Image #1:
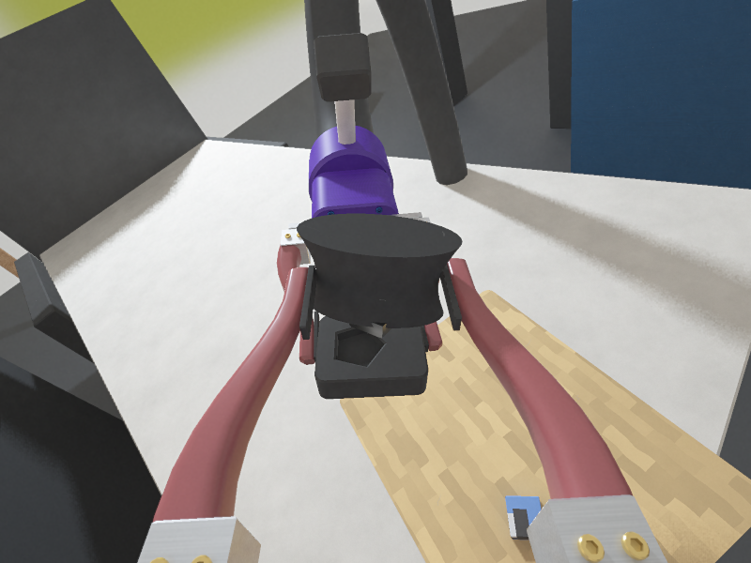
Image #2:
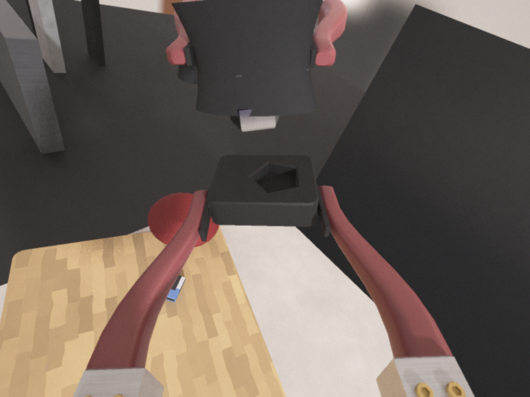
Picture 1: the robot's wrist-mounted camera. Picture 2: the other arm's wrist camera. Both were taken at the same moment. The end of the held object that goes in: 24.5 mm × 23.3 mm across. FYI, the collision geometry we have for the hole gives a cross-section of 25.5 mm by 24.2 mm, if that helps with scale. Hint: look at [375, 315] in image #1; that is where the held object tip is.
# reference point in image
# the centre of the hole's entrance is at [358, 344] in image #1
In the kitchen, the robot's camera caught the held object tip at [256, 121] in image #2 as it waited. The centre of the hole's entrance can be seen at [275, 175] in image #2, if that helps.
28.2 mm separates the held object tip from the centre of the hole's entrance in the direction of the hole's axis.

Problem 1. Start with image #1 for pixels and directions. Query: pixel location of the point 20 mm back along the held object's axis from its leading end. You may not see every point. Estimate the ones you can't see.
[376, 285]

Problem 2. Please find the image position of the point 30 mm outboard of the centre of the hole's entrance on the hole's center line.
[354, 304]

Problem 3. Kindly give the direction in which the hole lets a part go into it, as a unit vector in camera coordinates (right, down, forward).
[0.03, 0.73, 0.68]

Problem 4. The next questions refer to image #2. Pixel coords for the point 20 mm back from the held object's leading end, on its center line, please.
[252, 76]

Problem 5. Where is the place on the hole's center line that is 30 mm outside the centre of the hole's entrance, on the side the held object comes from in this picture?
[276, 123]

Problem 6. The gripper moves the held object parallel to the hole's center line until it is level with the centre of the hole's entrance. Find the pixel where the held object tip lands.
[258, 169]

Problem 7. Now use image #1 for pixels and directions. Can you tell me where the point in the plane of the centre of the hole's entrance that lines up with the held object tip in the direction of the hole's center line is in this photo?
[377, 352]

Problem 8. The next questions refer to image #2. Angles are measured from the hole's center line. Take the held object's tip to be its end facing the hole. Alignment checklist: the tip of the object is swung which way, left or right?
right

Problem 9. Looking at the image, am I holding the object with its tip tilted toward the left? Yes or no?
No

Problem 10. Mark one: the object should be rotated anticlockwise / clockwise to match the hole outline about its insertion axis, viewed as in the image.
anticlockwise

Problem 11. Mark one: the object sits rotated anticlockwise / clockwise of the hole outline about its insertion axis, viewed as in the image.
clockwise

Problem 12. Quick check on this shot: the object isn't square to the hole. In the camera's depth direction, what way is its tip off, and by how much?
Toward the camera, 4°

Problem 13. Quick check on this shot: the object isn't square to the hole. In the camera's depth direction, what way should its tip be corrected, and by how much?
Away from the camera, 4°

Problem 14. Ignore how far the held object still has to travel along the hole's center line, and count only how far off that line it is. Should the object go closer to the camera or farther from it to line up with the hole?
Closer

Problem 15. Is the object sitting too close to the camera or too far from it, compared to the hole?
Too far
